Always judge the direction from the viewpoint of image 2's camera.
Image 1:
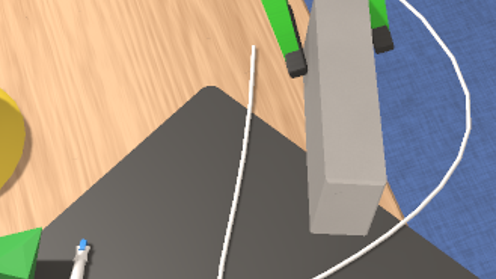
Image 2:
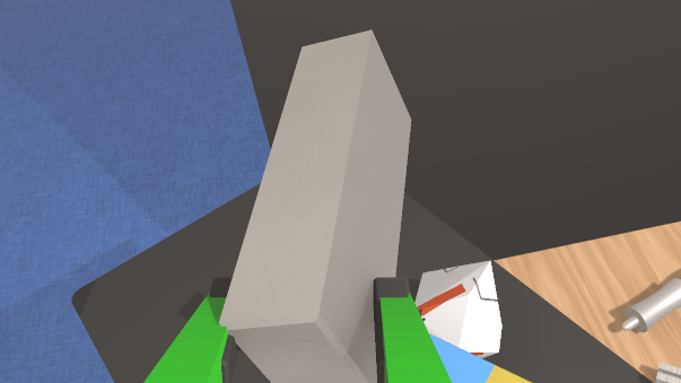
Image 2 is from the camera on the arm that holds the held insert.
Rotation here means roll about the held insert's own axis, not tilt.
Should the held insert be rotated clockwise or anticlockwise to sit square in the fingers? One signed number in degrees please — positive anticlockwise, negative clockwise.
-22

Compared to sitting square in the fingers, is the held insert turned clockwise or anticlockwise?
Anticlockwise
